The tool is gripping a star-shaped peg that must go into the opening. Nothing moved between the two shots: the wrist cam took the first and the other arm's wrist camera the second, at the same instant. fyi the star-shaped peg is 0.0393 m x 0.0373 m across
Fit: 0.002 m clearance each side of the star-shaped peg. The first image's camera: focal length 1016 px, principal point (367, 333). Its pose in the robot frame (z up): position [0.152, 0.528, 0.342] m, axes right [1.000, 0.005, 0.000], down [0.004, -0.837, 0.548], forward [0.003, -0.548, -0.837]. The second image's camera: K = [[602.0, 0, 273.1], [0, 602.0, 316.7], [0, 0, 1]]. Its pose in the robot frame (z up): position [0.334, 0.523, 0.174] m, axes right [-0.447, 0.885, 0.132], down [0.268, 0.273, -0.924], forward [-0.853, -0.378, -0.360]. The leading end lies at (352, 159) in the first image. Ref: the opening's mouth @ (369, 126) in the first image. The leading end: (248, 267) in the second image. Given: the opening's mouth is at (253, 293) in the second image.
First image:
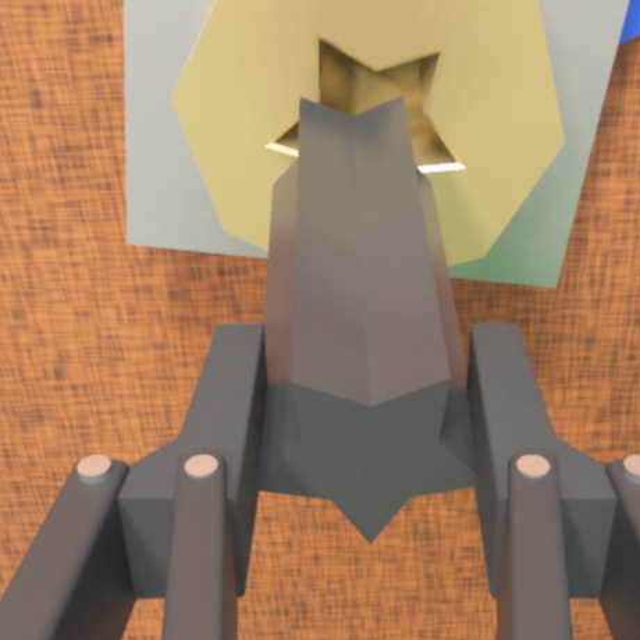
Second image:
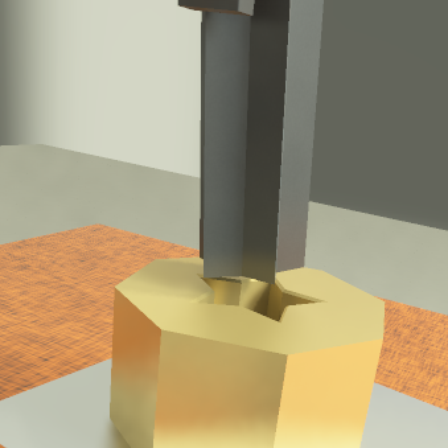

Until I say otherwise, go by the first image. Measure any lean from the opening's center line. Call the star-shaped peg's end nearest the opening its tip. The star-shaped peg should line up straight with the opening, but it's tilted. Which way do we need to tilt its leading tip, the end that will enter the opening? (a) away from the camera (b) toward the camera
a

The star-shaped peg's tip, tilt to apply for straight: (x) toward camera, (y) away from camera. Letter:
y
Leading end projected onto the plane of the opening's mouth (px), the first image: (352, 147)
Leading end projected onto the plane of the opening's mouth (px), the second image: (245, 286)
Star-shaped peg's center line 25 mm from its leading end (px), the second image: (250, 197)
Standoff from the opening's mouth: 8 mm
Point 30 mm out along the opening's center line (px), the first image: (369, 177)
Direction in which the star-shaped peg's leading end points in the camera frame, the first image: [-0.04, -0.60, 0.80]

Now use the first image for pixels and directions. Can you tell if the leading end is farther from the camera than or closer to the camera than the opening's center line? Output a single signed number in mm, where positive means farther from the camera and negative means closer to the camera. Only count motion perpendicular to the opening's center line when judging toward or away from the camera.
+6

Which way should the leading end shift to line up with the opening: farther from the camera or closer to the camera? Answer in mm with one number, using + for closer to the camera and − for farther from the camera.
+6

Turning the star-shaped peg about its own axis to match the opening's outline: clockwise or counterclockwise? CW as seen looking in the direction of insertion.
Clockwise

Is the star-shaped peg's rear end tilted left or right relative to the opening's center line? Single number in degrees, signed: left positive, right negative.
-2

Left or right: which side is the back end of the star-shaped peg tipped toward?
Right

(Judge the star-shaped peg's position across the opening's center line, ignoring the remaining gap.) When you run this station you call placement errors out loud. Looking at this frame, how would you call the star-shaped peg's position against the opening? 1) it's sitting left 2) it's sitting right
1

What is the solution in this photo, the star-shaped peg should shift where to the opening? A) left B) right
B
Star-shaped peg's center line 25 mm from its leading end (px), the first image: (355, 212)
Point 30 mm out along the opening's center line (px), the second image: (264, 209)
